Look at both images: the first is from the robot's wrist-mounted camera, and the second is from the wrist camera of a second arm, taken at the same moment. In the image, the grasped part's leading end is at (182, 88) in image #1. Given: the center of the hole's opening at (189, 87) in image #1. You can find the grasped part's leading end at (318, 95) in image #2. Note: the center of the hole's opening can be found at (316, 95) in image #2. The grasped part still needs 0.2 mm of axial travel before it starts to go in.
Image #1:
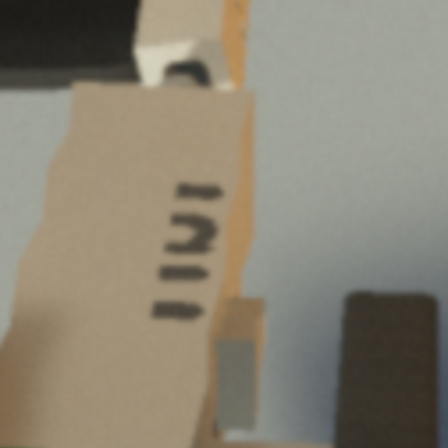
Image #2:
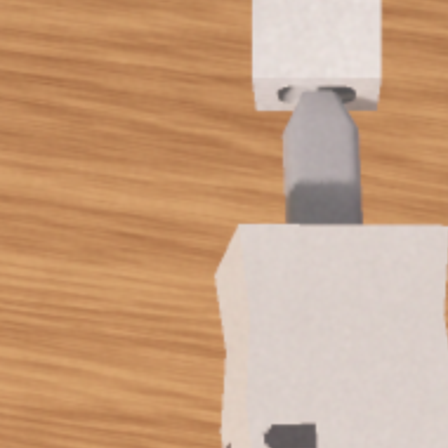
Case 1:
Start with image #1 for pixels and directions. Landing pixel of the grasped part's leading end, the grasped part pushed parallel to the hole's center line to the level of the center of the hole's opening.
(182, 86)
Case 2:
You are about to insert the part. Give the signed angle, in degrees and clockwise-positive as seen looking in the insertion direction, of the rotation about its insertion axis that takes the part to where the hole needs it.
-11°
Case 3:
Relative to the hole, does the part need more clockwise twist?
No.
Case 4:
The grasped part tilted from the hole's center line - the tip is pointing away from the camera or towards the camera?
away
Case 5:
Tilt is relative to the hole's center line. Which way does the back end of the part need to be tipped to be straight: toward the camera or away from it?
The back end needs to be tipped away from the camera.
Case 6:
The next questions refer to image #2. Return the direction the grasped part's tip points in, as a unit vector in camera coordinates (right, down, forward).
[-0.04, -1.00, 0.06]
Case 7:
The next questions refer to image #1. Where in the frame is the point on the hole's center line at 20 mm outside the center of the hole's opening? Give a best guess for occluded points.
(175, 209)
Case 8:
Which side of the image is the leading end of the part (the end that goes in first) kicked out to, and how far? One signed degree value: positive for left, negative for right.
-3°
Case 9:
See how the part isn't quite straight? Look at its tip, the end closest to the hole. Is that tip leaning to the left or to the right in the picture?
Right
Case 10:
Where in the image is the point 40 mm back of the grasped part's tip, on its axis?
(126, 344)
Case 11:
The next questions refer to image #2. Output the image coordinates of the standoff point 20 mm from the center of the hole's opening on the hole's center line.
(316, 334)
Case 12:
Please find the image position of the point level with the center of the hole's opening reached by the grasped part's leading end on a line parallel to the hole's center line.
(318, 92)
